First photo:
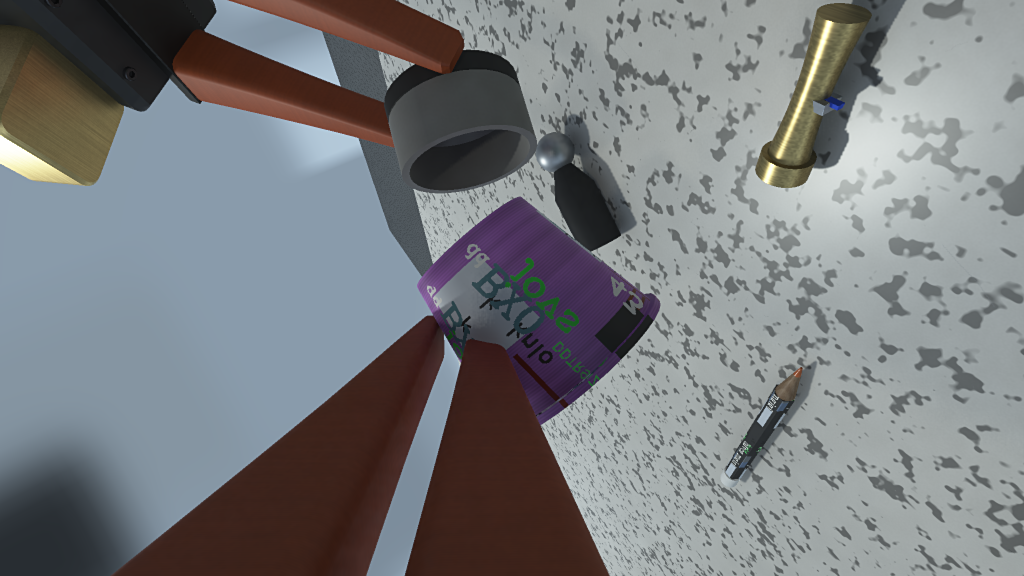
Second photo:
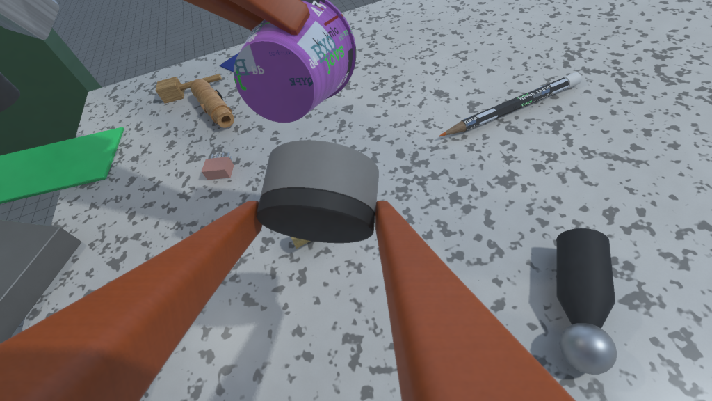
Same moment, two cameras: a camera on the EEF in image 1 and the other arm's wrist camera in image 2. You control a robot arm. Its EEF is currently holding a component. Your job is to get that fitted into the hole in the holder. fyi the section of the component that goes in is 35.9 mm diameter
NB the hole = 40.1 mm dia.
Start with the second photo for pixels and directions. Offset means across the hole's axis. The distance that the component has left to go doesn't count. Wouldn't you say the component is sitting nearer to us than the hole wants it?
Yes
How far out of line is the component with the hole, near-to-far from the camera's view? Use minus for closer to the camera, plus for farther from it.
-1.1 mm
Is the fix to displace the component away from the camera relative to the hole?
Yes
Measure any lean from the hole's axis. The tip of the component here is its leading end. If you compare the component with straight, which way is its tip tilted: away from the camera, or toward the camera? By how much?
Toward the camera, 24 degrees
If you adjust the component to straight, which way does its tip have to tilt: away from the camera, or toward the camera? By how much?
Away from the camera, 24 degrees
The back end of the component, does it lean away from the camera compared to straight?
Yes
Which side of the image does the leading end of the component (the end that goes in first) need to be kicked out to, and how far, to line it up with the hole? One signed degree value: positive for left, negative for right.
-12°
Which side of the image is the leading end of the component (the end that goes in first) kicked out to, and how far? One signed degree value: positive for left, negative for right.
12°
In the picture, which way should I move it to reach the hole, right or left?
right
